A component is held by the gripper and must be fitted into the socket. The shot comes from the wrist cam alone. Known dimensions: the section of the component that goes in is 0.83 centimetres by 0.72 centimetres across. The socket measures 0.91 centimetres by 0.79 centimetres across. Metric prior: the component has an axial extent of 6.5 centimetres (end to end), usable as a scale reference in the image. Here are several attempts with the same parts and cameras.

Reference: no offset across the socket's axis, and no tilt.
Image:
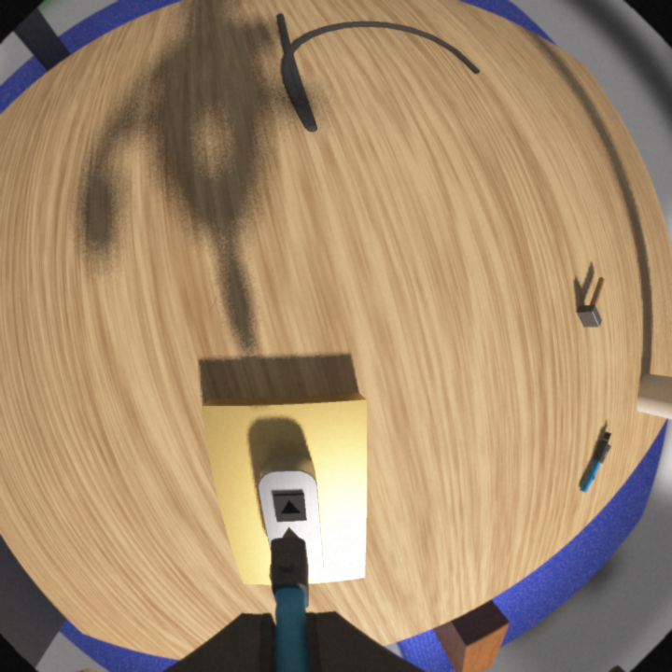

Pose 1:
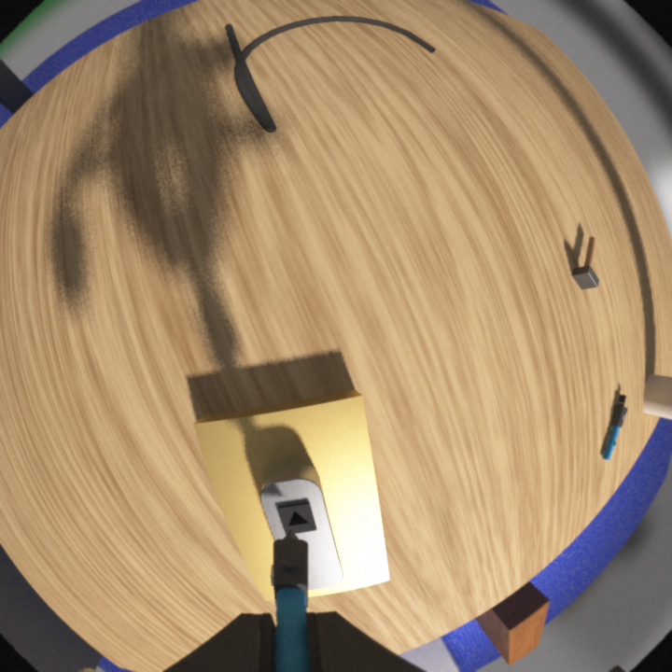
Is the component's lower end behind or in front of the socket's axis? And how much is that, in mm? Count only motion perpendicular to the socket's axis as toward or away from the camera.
1.5 mm behind
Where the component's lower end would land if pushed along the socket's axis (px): (291, 522)

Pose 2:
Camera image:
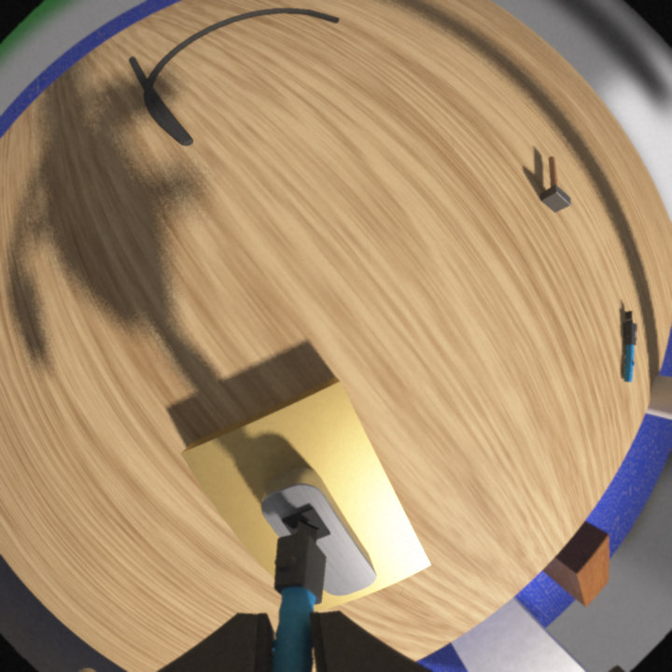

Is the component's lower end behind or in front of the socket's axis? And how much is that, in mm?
1.6 mm in front
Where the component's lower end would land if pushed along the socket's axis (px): (304, 525)

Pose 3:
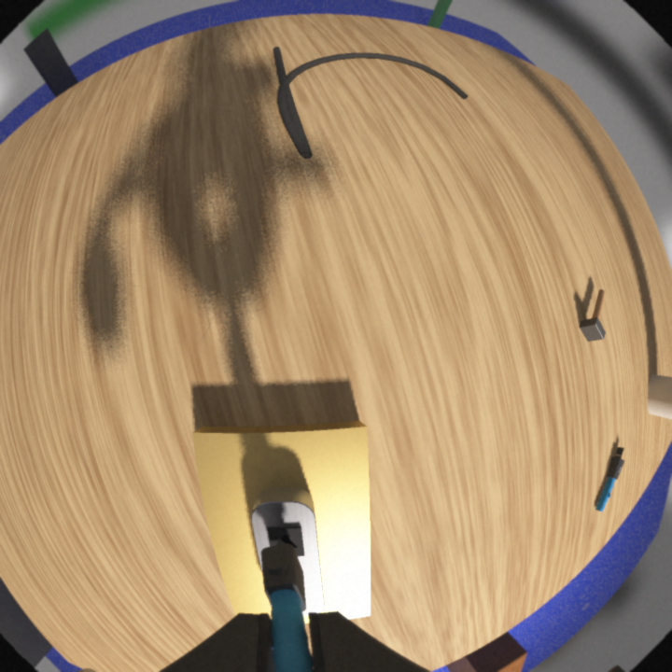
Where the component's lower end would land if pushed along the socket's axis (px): (281, 543)

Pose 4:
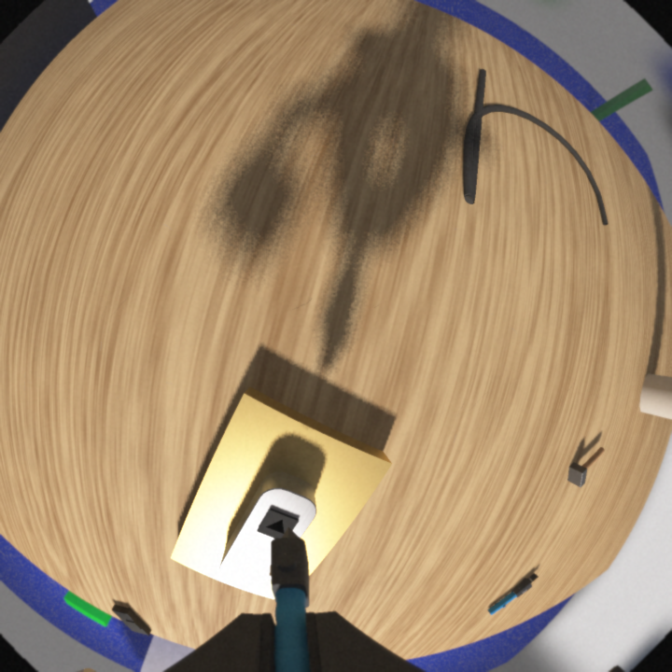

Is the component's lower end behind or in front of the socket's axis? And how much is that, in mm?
7.1 mm in front
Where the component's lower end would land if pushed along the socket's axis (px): (290, 515)

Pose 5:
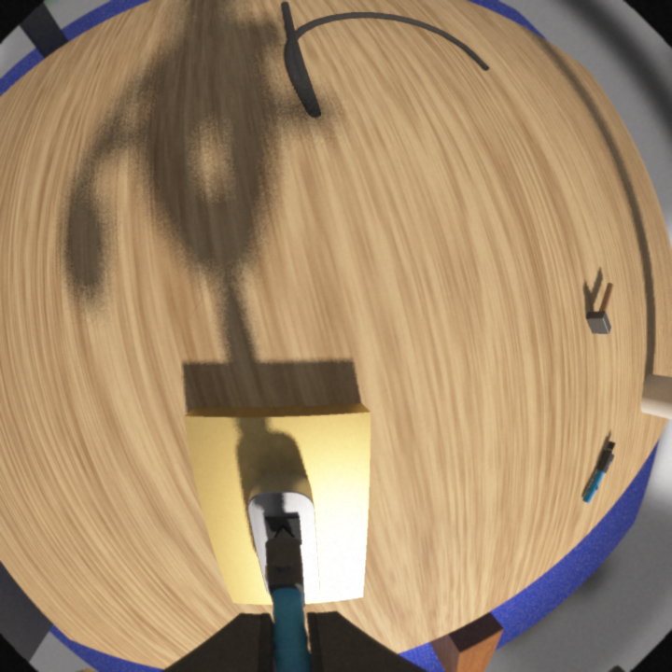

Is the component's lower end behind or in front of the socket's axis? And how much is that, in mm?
0.1 mm in front
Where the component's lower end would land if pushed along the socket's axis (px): (283, 532)

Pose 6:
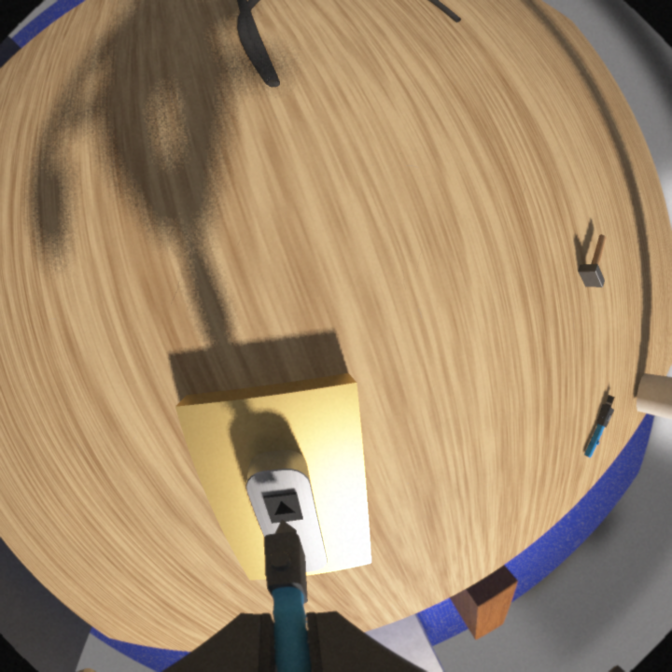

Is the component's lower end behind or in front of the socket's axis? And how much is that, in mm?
0.1 mm in front
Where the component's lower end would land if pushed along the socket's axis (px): (283, 509)

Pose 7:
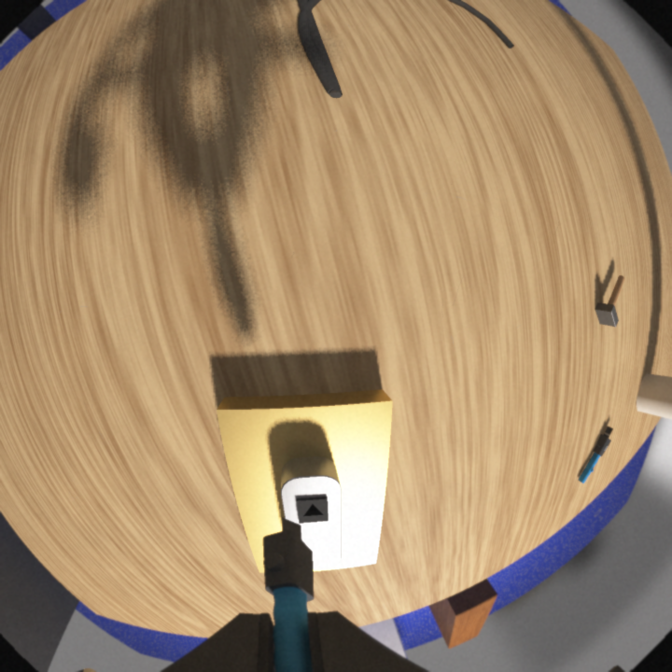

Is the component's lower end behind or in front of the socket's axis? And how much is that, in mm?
9.4 mm in front
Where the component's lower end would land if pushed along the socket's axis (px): (288, 497)
